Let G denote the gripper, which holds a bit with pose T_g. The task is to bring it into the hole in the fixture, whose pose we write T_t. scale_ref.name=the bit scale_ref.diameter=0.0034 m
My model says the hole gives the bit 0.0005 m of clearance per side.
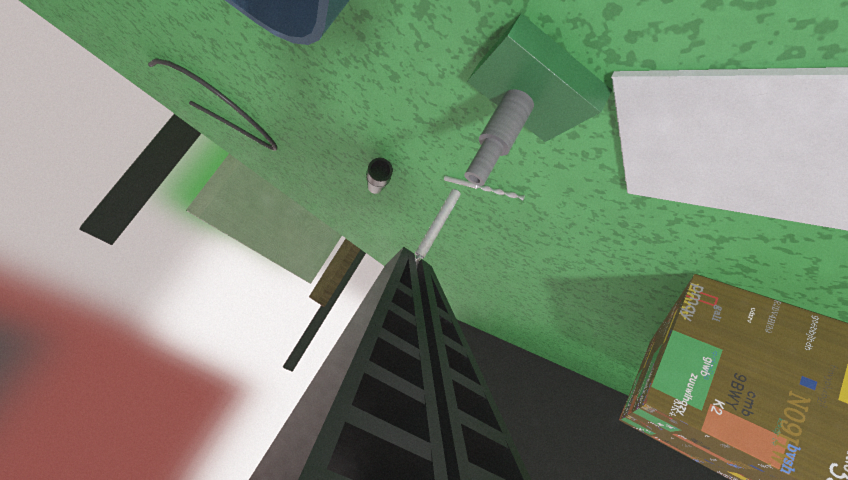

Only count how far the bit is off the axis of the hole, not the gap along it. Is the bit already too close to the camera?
Yes
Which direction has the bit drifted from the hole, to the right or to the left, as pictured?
It has drifted to the left.
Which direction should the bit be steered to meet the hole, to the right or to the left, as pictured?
It should be steered to the right.
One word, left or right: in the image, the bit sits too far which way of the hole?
left
